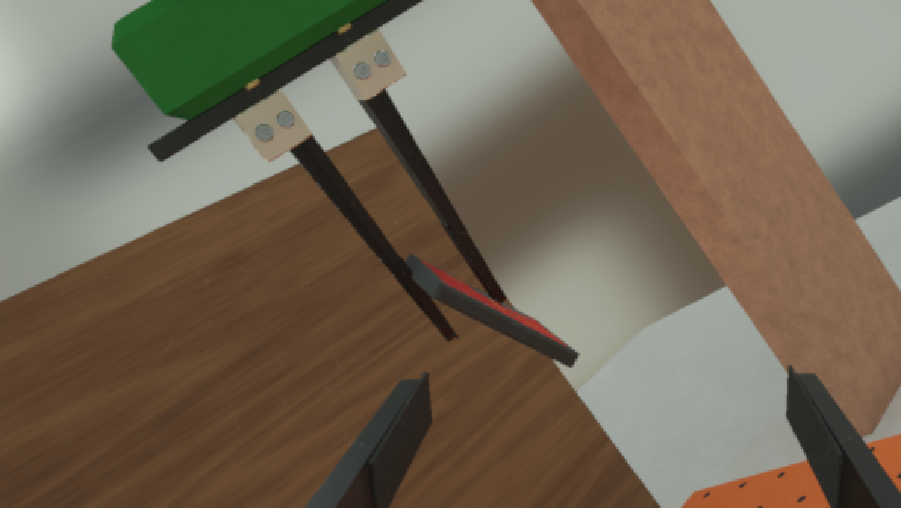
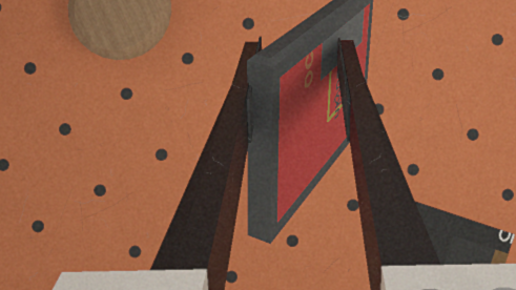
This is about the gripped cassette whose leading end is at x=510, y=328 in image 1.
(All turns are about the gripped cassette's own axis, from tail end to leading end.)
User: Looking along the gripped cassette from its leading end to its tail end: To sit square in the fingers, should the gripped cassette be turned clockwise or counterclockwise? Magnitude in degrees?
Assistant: 27° clockwise
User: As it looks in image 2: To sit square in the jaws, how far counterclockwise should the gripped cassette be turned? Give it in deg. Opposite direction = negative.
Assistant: 27
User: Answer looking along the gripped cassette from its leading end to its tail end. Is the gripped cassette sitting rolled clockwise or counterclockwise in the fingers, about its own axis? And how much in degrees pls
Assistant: 27° counterclockwise
